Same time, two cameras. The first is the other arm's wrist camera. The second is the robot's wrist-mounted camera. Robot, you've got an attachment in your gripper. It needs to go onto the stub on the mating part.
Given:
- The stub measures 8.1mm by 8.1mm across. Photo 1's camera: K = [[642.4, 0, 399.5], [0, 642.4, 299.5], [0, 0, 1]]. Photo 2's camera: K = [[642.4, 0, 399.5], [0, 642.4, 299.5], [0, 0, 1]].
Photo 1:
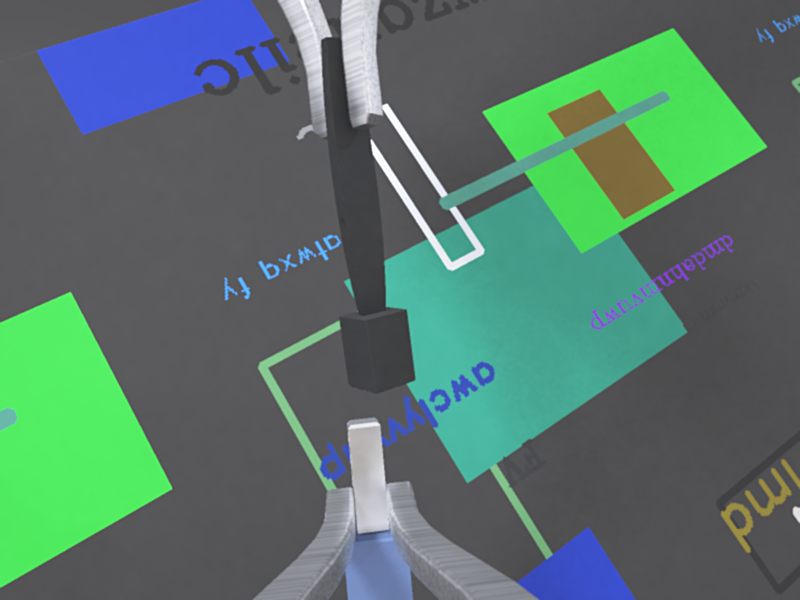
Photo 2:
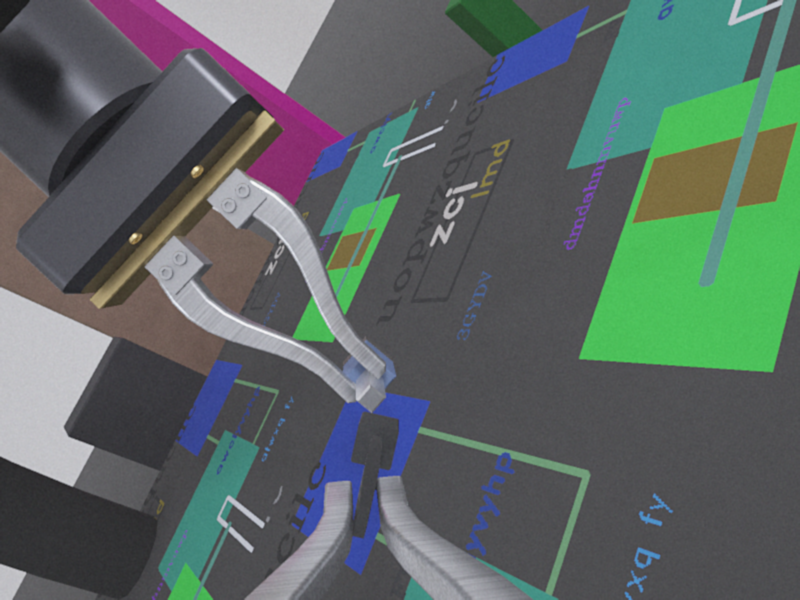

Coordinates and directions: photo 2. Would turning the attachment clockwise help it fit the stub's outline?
Yes.
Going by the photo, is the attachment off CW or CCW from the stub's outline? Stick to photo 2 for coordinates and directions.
It's off 28° CCW.
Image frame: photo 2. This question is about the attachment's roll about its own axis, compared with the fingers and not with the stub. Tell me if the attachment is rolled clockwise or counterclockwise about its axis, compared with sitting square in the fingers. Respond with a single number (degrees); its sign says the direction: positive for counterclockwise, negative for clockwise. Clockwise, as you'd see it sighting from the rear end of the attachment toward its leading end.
-17
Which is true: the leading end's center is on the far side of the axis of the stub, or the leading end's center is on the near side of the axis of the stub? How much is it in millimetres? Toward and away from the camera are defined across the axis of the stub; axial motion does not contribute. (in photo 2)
far side, 10.5 mm
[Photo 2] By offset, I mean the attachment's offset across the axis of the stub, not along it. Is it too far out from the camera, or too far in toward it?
Too far out from the camera, 10.5 mm.
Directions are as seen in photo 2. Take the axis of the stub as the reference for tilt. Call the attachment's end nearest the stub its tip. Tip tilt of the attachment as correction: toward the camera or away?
As correction, the tip should be tilted 8° toward the camera.
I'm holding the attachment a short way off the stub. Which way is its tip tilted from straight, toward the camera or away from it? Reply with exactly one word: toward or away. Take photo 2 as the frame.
away
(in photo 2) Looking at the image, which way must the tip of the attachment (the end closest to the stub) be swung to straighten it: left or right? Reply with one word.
left
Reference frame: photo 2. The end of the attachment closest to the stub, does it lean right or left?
It leans right.
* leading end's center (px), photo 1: (381, 383)
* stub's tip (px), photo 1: (363, 421)
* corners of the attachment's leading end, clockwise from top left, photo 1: (347, 385), (387, 372), (417, 380), (375, 394)
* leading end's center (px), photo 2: (377, 433)
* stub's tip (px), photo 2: (371, 399)
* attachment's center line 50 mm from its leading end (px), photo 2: (370, 471)
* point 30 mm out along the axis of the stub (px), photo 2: (373, 426)
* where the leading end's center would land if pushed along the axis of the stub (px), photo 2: (376, 425)
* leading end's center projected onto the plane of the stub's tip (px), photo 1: (384, 412)
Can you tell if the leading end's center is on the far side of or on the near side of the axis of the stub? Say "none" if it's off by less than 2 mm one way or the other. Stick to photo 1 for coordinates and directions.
far side
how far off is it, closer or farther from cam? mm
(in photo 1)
farther, 8.7 mm
